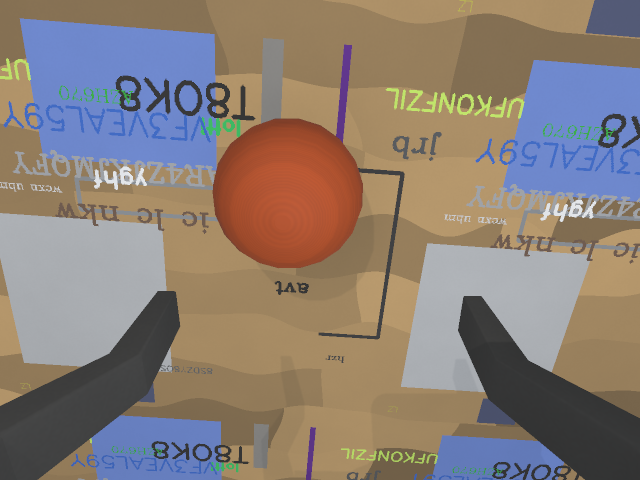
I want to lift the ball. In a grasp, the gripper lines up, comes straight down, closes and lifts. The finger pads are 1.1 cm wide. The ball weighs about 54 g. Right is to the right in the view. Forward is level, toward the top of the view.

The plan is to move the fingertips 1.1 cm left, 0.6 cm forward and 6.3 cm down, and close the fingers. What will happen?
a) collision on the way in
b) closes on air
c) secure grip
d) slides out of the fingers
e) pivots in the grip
c
